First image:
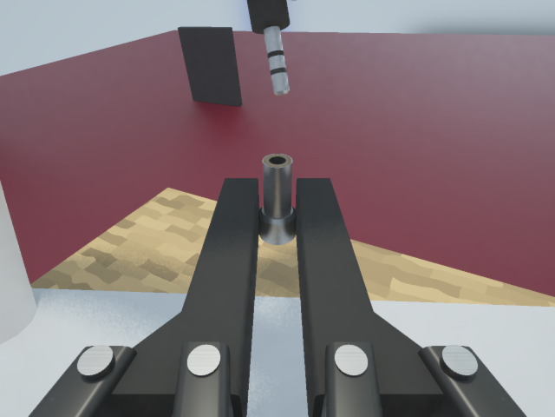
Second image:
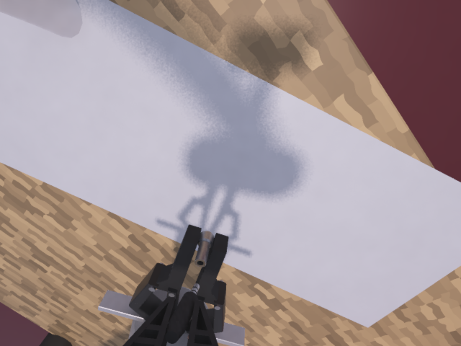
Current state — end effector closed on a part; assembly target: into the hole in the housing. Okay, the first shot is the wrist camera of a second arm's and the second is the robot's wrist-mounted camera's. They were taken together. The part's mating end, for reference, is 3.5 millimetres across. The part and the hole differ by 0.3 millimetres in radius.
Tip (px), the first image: (282, 94)
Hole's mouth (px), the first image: (277, 160)
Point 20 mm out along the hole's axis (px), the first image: (277, 76)
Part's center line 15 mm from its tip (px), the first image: (270, 21)
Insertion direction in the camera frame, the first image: [0.00, 0.81, 0.59]
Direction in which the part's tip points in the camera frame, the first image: [0.17, 0.97, 0.16]
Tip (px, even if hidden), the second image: (196, 285)
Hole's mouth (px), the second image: (200, 263)
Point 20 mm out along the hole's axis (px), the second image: (193, 292)
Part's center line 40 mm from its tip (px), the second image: (173, 332)
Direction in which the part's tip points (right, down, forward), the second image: [0.11, -0.05, 0.99]
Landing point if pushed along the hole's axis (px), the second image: (202, 263)
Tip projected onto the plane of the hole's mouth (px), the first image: (281, 159)

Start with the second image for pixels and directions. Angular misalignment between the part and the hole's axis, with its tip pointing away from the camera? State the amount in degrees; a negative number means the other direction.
27.3

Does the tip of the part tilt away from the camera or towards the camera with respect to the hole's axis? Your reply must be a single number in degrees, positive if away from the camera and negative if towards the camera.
27.3

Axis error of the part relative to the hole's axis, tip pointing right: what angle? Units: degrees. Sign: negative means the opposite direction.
7.2

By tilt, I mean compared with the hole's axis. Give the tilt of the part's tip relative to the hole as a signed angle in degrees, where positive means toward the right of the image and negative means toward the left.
+7.2°

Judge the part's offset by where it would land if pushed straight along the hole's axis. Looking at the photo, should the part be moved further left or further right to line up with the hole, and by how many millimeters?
Further left, 1 mm

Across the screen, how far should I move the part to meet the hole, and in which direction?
1 mm to the left
